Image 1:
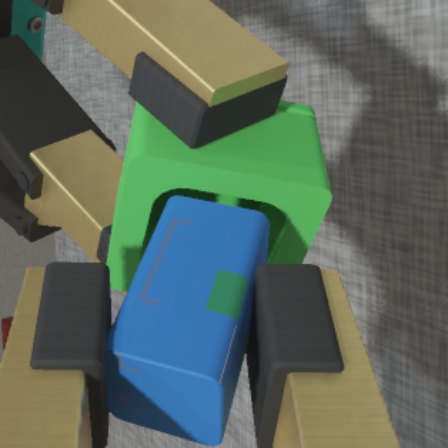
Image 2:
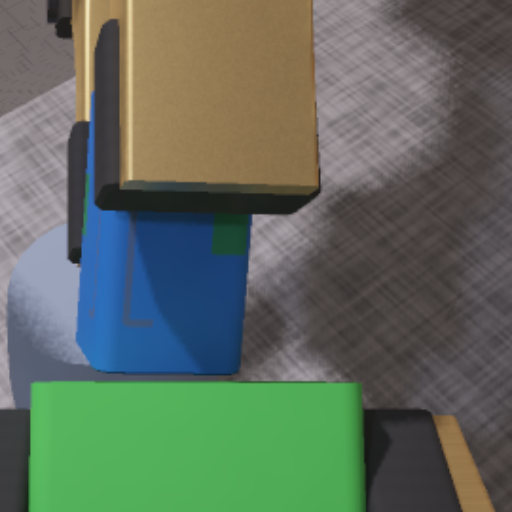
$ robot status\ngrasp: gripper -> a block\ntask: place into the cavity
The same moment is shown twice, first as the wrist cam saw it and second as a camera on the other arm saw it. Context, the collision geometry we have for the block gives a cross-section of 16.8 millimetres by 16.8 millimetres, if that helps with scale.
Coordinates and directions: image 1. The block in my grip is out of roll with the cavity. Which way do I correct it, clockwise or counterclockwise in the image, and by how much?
Clockwise, by 13°.
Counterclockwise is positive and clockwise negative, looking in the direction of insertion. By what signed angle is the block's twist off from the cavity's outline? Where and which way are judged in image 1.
+13°
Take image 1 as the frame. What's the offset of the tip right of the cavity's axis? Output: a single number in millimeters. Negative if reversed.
1.2
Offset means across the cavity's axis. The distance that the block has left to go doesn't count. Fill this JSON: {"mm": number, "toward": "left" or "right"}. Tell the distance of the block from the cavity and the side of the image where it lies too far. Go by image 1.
{"mm": 1.2, "toward": "right"}
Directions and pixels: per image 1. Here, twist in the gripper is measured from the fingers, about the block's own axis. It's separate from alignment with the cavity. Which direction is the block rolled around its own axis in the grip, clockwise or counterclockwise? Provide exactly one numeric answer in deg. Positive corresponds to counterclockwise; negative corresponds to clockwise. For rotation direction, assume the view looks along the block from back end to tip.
3
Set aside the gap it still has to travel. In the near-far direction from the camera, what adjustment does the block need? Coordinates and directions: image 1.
Move it farther from the camera.
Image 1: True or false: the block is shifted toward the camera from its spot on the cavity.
True
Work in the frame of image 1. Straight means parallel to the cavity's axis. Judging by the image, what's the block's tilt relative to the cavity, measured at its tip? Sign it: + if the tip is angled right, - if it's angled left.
15°
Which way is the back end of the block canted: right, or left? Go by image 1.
It's canted left.
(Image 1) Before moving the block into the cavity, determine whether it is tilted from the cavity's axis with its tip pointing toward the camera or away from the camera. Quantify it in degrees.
1 degree toward
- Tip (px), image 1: (217, 238)
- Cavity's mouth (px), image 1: (210, 242)
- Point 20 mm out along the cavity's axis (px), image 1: (210, 341)
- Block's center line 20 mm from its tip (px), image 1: (183, 337)
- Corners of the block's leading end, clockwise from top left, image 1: (167, 192), (270, 212), (265, 282), (170, 261)
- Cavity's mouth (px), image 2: (190, 381)
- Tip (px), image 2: (154, 356)
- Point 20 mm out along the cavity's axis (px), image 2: (189, 211)
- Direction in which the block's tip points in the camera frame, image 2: [-0.07, 0.99, 0.09]
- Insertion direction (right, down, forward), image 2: [0.00, 0.99, -0.16]
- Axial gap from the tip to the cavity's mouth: 2.9 mm
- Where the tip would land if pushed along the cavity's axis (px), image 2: (154, 381)
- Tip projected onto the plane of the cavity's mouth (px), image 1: (217, 225)
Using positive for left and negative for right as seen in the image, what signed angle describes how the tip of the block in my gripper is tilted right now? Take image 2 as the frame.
4°
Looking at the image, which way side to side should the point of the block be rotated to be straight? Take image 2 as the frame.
Right
